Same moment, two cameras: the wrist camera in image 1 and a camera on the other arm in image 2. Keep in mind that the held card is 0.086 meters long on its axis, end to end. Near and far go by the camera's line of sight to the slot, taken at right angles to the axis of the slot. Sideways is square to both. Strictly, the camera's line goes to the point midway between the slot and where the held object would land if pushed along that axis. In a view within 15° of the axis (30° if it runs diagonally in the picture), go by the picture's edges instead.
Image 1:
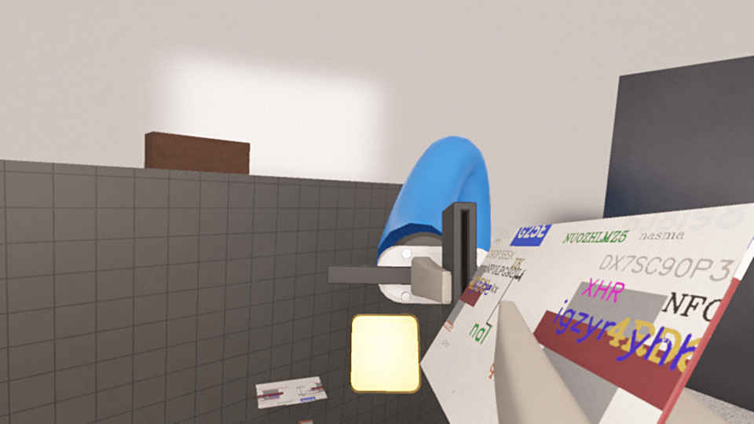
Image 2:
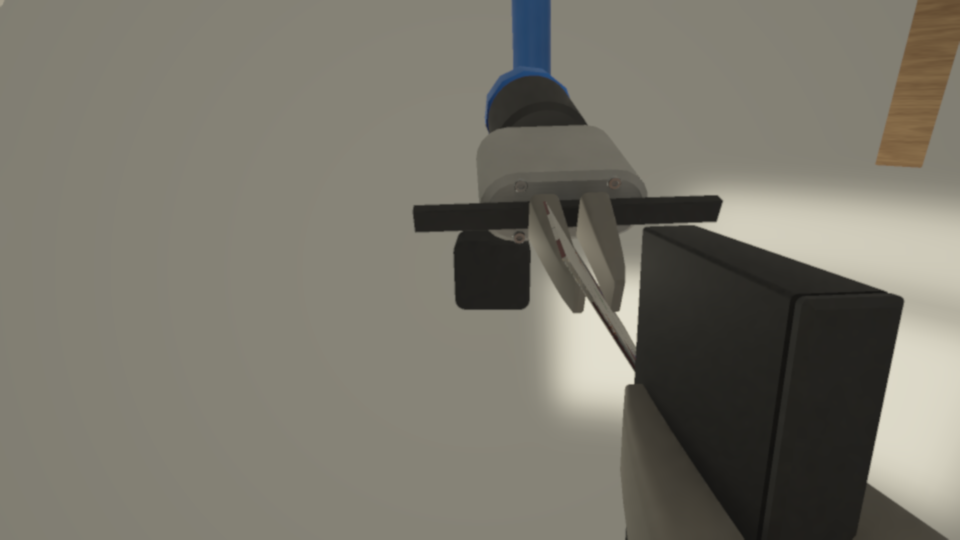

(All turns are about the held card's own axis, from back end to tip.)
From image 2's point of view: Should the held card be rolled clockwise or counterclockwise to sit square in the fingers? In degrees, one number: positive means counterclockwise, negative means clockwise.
-32

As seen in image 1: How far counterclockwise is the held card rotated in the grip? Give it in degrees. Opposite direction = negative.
-32

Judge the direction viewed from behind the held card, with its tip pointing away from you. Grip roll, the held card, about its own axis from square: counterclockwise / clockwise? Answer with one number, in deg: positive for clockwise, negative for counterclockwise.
32

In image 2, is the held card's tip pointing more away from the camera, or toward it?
toward

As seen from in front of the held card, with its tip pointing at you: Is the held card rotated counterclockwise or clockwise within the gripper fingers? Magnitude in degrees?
counterclockwise, 32°
